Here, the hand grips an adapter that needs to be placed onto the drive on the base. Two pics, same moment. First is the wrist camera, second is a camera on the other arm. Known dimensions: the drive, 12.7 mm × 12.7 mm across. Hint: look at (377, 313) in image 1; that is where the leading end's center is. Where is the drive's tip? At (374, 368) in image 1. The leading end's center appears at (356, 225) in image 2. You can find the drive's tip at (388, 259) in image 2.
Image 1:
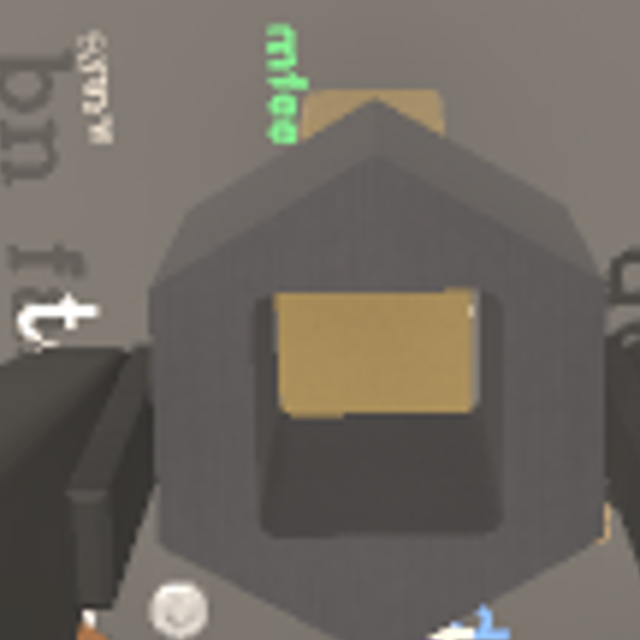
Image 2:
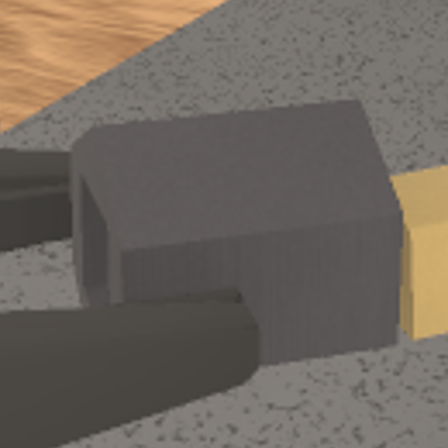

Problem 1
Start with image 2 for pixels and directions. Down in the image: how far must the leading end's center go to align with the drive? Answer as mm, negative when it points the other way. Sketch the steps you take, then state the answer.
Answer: Leading end at (356, 225), drive at (388, 259)
Gap along the axis ≈ 3.4 mm
Pushed straight on, it lands at (387, 219)
Its miss has a component of 39.1 px up in the image
Scale that way ≈ 9.98 px/mm
Offset = 39.1 / 9.98 = 3.9 mm
=> 3.9
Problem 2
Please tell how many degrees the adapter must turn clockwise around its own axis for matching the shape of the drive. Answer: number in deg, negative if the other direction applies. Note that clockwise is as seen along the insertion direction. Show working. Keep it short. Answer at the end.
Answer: Across its leading end, its midline runs from (352, 339) to (361, 106)
Matched to the drive, that would run from (352, 339) to (360, 106)
So it's rolled about 0°
=> 0
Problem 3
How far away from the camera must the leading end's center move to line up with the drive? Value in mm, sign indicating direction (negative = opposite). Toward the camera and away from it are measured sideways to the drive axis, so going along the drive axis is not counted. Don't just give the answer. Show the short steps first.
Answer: Image 2: leading end at (356, 225), drive at (388, 259)
Image 1: leading end at (377, 313), drive at (374, 368)
Let g be the gap along the axis, d the offset away from image 2's camera, and s the offset downward in image 2
s ≈ -3.9 mm
In image 2 it looks 2.4 mm out along the axis: 0.95 g + 0.31 d = 2.4
In image 1 it looks 0.2 mm across the axis (right is positive): -0.86 d + 0.5 s = 0.2
Solving: g = 3.3 mm, d = -2.5 mm
=> 2.5
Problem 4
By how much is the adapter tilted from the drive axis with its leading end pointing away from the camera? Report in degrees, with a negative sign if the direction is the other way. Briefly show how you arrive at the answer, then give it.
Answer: If it were straight, the adapter would be seen about 73° from end-on
It's seen about 71° from end-on
Its tail end leans 73 - 71 = 2° closer to the camera, so its leading end points farther from the camera
=> 2
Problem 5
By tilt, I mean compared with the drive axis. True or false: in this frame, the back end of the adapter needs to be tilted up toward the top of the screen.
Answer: False
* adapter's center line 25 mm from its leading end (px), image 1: (379, 408)
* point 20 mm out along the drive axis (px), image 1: (375, 471)
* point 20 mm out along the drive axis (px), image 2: (199, 299)
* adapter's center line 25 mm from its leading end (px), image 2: (112, 258)
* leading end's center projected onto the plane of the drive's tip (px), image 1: (377, 299)
